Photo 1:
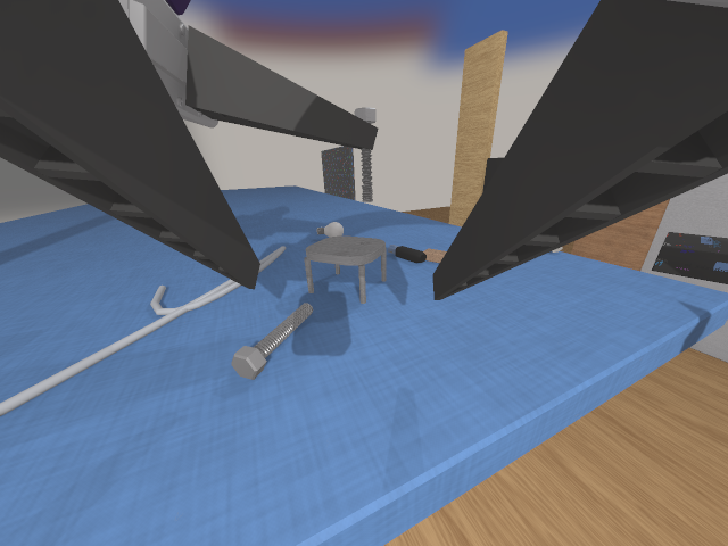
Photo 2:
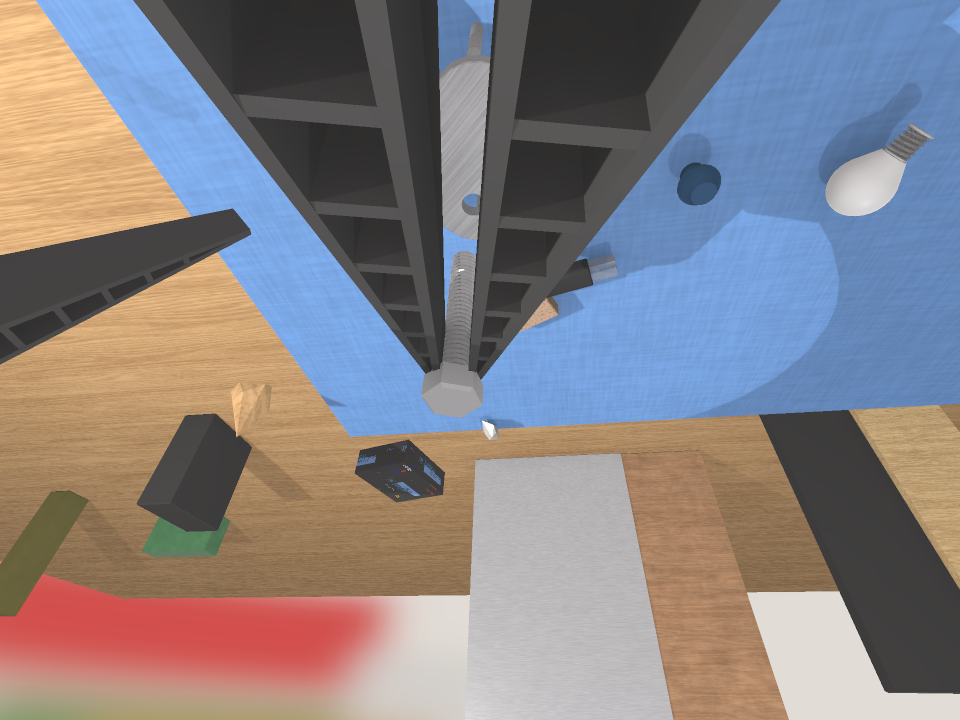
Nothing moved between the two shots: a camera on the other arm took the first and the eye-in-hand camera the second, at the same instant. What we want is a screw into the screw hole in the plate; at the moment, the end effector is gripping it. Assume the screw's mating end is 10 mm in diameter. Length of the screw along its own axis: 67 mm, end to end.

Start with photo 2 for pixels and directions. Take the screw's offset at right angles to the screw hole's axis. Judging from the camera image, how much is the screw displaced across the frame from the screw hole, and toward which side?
1.6 mm toward the left
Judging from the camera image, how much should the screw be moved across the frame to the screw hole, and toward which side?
1.6 mm toward the right
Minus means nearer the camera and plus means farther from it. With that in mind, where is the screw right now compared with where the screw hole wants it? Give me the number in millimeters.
+2.5 mm
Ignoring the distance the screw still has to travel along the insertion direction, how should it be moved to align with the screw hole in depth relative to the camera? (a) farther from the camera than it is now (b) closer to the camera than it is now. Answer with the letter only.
b
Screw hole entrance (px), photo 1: (365, 243)
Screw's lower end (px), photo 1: (367, 201)
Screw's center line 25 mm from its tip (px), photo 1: (366, 170)
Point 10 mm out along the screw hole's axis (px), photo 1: (365, 232)
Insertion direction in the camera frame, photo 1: [0.03, 0.92, 0.40]
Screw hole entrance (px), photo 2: (473, 204)
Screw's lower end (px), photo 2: (465, 260)
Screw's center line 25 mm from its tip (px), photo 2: (461, 304)
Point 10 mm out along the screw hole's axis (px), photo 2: (472, 217)
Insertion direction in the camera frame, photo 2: [0.02, -0.76, 0.65]
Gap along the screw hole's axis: 36.5 mm
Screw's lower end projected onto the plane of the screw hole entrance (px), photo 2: (469, 209)
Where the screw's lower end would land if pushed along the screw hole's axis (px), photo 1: (368, 243)
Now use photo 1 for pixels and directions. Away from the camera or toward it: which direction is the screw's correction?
Away from the camera.
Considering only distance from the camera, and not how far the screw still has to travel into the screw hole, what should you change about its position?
Move it farther from the camera
